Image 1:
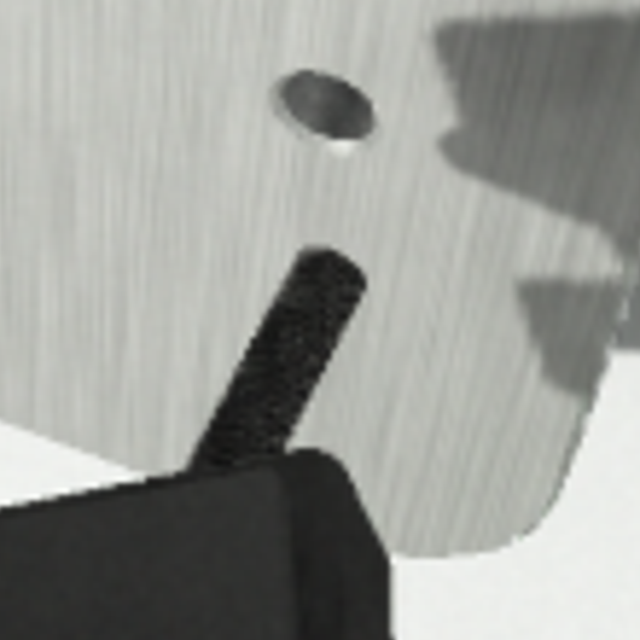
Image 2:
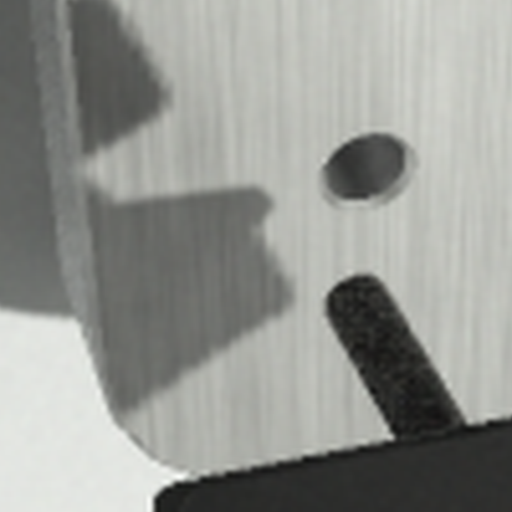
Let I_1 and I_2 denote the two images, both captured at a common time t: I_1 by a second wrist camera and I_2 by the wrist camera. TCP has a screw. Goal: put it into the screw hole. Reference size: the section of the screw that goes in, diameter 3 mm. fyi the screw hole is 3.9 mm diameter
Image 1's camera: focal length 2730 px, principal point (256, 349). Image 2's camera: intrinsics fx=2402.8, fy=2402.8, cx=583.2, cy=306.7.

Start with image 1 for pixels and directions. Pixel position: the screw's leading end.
(332, 269)
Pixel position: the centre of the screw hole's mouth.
(325, 113)
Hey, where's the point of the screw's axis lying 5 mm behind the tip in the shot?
(278, 374)
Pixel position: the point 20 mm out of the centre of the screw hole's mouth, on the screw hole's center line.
(128, 523)
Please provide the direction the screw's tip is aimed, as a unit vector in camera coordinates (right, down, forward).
[0.41, -0.78, 0.47]
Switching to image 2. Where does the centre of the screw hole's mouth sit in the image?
(367, 173)
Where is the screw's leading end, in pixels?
(354, 298)
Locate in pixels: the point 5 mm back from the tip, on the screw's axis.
(396, 370)
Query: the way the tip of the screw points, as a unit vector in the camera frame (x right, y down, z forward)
[-0.42, -0.61, 0.67]
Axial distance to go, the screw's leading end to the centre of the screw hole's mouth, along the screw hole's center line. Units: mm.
7 mm
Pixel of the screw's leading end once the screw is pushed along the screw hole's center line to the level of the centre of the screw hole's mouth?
(306, 193)
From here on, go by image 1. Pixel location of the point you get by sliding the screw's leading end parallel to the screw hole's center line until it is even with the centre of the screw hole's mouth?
(396, 129)
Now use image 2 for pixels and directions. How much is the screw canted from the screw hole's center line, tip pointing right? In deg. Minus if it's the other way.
-4
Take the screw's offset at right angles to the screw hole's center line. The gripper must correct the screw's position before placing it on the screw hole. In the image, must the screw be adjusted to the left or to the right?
To the right
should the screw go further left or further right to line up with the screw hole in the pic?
further right
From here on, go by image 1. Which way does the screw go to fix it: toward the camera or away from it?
Away from the camera, 1 mm.
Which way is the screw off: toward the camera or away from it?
Toward the camera, 1 mm.
